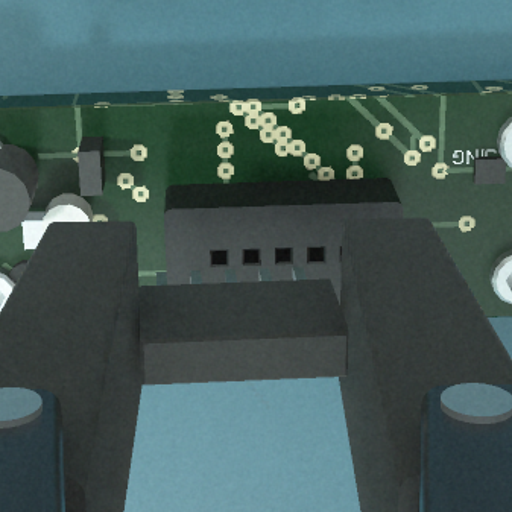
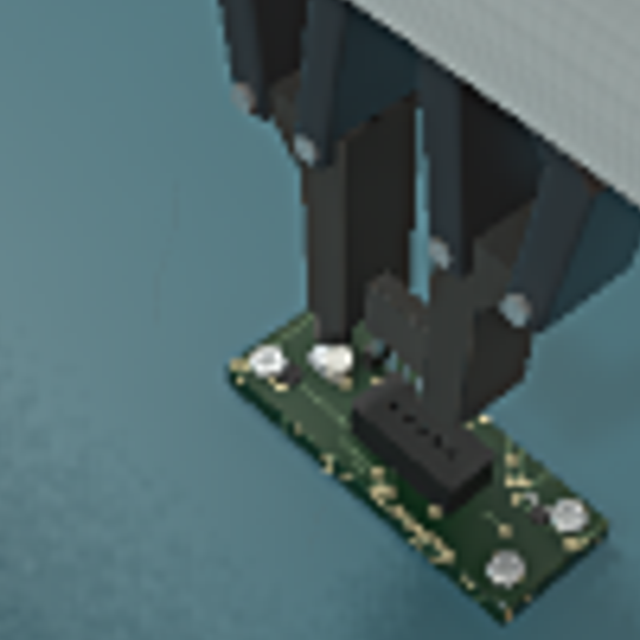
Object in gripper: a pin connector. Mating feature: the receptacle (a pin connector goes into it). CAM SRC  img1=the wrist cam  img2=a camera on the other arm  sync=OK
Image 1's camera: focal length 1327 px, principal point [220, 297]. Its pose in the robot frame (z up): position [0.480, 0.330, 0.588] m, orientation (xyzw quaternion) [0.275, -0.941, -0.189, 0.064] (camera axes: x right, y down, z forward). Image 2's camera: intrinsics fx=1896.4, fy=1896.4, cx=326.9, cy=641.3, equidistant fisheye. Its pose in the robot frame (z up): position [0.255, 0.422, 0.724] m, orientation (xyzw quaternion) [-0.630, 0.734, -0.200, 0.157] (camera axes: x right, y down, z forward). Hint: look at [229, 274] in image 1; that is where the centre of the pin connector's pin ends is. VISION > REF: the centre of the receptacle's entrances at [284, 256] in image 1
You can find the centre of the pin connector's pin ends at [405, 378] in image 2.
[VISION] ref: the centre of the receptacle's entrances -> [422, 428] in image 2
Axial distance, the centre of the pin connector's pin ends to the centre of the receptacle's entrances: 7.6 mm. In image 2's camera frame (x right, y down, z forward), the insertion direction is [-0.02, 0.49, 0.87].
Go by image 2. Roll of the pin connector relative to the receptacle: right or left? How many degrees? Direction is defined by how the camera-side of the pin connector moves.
Left, 1°
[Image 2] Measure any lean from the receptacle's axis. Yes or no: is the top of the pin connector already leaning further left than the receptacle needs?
no
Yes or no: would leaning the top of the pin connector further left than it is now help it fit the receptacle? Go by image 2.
yes
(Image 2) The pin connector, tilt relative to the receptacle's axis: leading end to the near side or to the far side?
Far side
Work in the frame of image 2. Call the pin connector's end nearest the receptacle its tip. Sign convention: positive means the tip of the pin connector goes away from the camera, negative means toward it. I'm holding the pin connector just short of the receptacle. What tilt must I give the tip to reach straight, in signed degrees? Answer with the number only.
-2
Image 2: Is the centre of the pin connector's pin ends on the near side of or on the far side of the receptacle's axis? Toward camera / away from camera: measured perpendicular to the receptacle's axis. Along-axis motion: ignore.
Far side
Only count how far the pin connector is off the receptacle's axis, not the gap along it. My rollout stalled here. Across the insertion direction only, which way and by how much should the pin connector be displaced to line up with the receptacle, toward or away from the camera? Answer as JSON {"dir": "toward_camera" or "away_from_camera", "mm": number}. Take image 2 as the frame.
{"dir": "toward_camera", "mm": 5}
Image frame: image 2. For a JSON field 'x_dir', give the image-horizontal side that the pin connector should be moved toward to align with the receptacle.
right
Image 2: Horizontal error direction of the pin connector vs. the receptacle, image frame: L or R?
L
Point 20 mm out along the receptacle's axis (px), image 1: [296, 332]
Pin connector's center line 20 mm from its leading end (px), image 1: [245, 358]
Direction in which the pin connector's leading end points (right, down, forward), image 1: [-0.06, -0.39, 0.92]
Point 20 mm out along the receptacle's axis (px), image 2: [430, 358]
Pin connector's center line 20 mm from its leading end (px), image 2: [416, 309]
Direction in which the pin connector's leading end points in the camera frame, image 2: [-0.05, 0.46, 0.89]
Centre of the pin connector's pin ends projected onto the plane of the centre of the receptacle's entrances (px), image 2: [403, 404]
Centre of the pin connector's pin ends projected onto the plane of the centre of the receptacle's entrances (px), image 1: [228, 247]
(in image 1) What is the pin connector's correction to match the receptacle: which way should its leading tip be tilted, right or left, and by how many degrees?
Right, 3 degrees
